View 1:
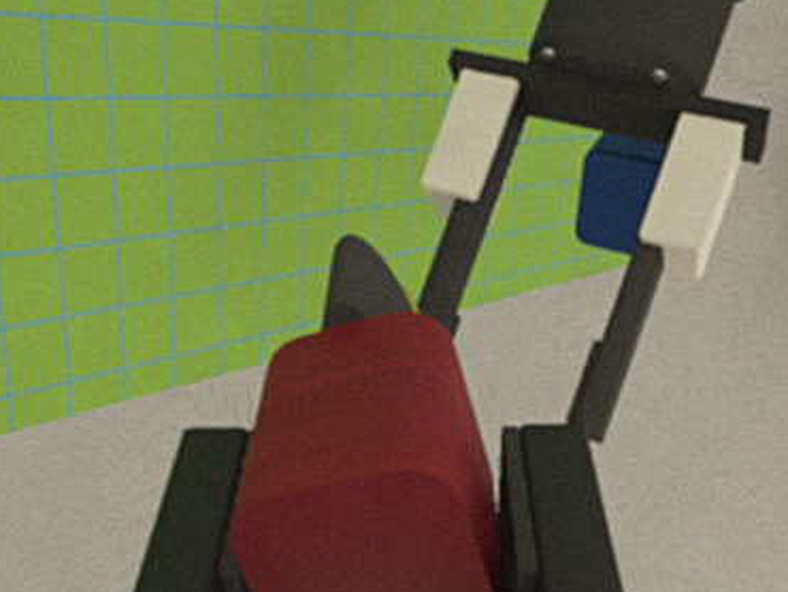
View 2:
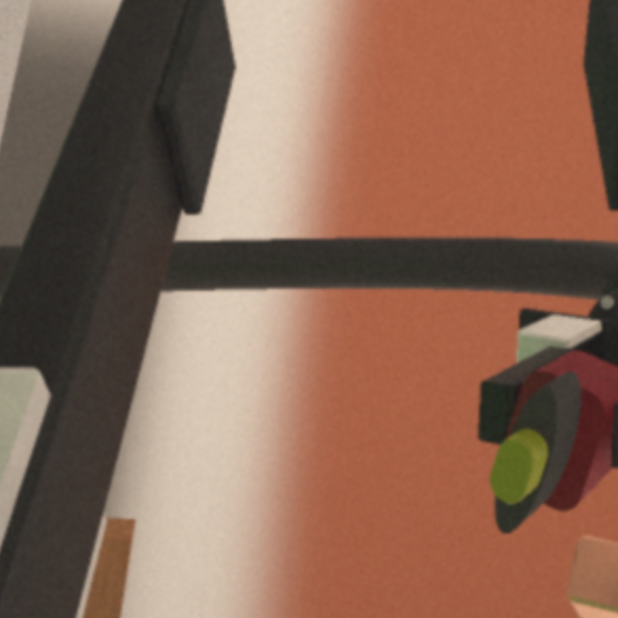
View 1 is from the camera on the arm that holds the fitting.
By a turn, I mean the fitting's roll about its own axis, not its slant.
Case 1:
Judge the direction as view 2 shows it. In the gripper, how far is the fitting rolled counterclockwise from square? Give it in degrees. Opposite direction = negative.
-15.1

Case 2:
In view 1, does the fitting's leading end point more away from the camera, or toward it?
away
